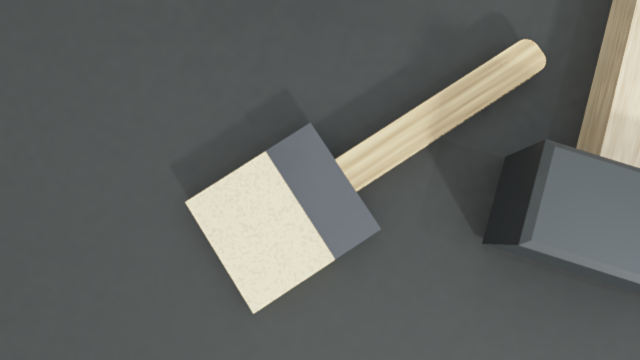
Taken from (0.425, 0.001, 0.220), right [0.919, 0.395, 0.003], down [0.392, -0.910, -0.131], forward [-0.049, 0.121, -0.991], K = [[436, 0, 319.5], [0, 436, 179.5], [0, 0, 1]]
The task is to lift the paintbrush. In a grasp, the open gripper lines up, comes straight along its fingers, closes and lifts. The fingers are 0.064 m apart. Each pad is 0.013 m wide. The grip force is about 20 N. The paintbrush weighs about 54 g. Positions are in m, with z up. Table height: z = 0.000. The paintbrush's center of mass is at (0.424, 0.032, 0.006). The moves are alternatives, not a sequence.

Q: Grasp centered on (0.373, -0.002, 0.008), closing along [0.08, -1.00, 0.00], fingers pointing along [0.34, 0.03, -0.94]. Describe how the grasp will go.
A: It slips out as the fingers close.

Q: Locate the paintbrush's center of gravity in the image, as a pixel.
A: (341, 178)

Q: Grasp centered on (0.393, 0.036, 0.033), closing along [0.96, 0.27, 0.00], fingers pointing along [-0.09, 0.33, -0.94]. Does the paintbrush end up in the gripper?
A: No
